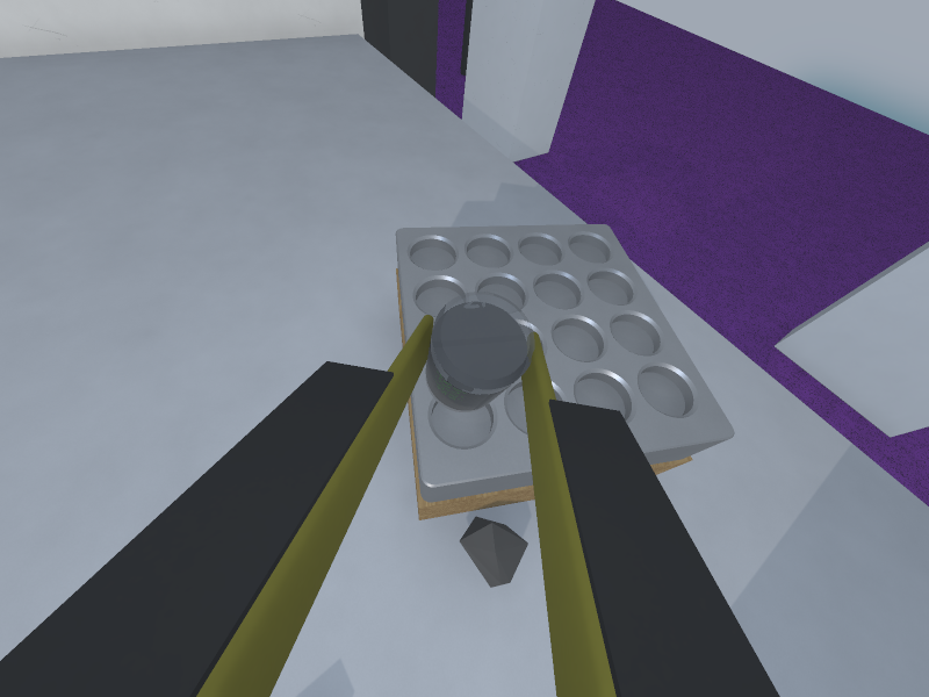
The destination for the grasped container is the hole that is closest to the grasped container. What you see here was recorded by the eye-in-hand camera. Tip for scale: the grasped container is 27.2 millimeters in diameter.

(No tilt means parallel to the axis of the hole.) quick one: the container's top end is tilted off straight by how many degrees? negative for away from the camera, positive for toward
+13°
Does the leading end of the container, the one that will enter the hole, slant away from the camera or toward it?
away
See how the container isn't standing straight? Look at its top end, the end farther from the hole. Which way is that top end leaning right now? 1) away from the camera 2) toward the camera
2
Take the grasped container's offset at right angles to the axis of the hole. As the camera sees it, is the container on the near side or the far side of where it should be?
the near side
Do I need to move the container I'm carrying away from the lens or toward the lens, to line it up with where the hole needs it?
I need to move it away from the lens.
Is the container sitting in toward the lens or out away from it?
in
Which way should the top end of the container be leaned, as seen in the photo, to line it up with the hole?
Left
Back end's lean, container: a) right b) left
a
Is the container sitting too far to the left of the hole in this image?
Yes
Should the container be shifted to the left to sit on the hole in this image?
No
